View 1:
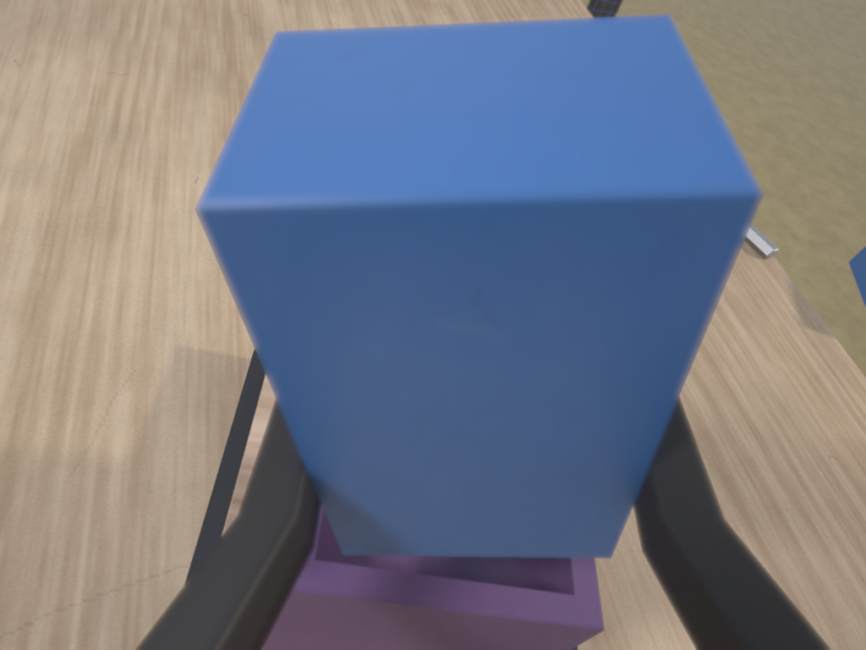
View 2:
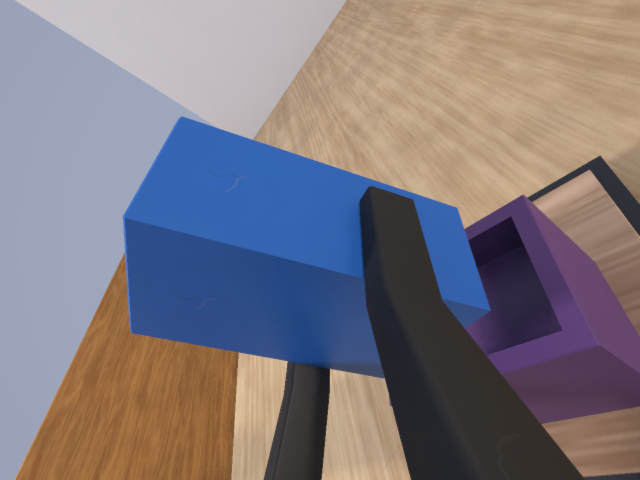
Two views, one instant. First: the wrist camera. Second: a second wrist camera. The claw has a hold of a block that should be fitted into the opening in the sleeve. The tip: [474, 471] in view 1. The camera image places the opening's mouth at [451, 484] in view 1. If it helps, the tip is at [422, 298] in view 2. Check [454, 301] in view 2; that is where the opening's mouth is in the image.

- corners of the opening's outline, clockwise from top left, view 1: [343, 387], [557, 426], [574, 595], [314, 560]
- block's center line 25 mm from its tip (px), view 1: [473, 386]
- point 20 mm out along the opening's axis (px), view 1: [483, 433]
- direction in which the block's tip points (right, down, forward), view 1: [0.06, 0.66, 0.75]
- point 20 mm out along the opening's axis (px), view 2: [409, 276]
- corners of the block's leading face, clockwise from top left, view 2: [458, 210], [490, 310], [390, 377], [382, 291]
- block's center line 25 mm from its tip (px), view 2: [337, 277]
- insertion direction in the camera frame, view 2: [0.78, 0.43, 0.46]
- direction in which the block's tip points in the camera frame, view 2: [0.93, 0.26, 0.25]
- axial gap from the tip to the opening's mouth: 1.55 cm
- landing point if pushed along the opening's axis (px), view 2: [457, 317]
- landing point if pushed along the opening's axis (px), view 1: [449, 508]
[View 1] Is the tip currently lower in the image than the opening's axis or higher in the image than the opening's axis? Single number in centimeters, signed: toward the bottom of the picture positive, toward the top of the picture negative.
+0.50
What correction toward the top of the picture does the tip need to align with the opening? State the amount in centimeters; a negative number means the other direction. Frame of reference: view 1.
+0.50
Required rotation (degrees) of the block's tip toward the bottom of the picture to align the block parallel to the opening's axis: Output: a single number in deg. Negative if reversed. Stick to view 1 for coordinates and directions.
-1
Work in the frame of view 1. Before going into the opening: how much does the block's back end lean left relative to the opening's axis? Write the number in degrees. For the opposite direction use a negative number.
+18
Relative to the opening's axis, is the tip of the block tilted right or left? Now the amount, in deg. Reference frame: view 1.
18° right
